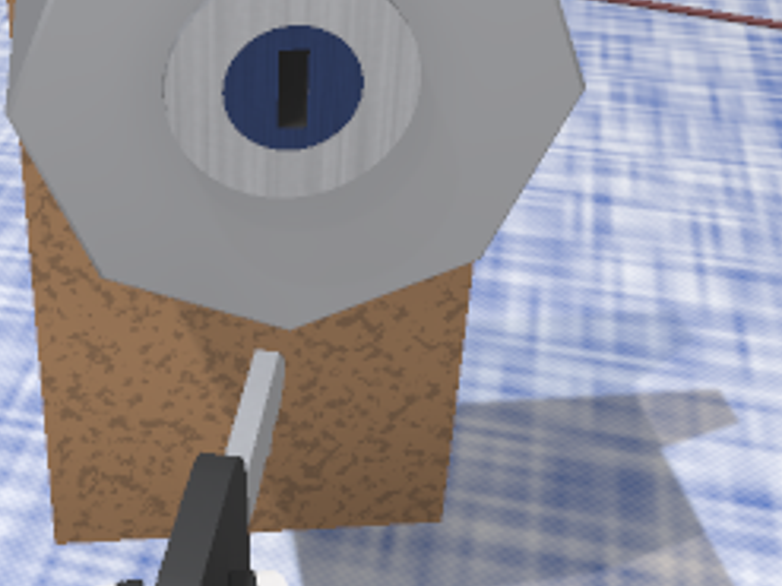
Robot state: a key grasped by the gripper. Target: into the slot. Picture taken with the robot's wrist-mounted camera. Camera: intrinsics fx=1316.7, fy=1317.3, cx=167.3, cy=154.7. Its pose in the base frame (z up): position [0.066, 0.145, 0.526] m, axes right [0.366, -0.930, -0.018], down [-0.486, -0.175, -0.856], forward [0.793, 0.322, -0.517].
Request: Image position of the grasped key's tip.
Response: (272, 365)

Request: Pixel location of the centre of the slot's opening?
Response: (293, 89)

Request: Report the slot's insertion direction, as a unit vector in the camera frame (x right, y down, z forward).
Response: [-0.06, -0.51, 0.86]

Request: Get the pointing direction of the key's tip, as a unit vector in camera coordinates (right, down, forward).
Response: [0.24, -0.49, 0.84]

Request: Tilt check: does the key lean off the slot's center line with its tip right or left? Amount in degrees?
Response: right, 16°

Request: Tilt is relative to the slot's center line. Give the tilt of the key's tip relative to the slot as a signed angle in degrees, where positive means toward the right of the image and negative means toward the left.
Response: +16°

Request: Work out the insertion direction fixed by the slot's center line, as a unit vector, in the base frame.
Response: [0.91, 0.42, 0.00]

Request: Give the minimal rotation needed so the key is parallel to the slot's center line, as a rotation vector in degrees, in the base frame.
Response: [0, -1, 17]

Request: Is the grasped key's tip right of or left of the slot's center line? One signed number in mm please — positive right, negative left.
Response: -8.8

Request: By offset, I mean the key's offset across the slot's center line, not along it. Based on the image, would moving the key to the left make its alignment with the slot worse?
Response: Yes

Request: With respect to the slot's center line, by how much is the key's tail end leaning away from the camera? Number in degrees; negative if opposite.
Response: -5

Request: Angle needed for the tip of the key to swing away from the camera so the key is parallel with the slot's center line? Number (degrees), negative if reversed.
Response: -5

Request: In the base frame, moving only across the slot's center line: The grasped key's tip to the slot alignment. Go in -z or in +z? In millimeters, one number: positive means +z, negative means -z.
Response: 30.6

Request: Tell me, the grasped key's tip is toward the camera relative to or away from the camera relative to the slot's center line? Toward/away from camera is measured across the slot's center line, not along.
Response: away
